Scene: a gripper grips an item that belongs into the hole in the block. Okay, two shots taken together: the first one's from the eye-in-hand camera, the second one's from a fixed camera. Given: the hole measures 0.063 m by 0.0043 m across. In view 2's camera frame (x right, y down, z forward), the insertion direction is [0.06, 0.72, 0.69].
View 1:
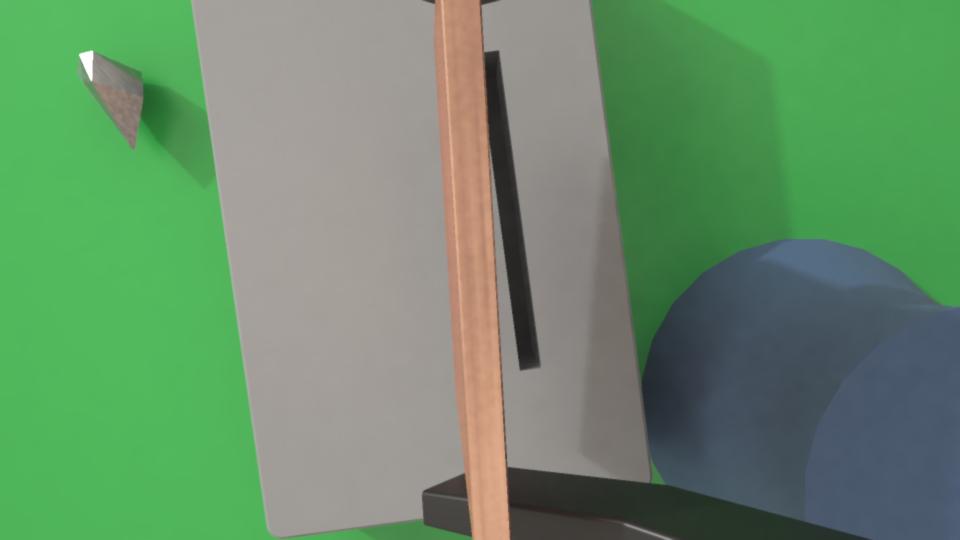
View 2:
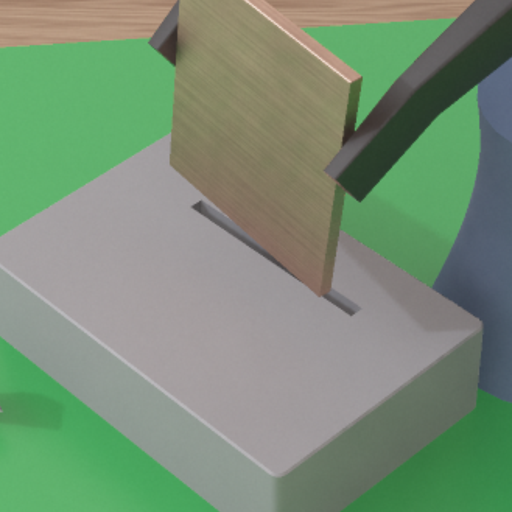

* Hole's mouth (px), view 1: (509, 211)
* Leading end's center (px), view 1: (455, 220)
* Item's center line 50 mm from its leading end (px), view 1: (467, 244)
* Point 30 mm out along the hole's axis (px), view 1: (516, 205)
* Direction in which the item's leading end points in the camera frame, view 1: [-0.06, -0.11, 0.99]
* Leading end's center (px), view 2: (247, 226)
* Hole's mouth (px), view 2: (273, 256)
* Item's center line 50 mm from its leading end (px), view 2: (262, 80)
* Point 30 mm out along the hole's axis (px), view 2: (273, 172)
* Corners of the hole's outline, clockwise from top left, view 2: (190, 206), (201, 199), (362, 308), (351, 316)
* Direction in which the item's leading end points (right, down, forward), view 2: [-0.03, 0.69, 0.72]
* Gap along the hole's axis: 17.8 mm
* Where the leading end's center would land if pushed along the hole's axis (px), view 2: (248, 275)
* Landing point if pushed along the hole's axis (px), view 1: (457, 222)

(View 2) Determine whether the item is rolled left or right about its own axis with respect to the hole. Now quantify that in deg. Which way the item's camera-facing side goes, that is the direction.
Left, 4°

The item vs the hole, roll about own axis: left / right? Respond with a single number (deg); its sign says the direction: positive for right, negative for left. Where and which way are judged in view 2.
-4

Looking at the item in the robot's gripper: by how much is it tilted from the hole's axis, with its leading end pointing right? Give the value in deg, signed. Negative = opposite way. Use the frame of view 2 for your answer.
-5

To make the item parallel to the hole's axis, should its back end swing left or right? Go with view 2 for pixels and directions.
Left

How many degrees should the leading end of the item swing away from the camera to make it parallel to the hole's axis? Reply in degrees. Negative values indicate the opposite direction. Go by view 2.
-2

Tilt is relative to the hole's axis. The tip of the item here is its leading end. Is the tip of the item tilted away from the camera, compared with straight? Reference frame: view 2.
Yes

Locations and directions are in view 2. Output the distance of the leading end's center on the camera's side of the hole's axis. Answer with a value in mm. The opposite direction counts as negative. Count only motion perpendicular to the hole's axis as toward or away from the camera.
7.7

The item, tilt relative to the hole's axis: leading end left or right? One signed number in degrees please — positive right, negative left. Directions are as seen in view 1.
-3
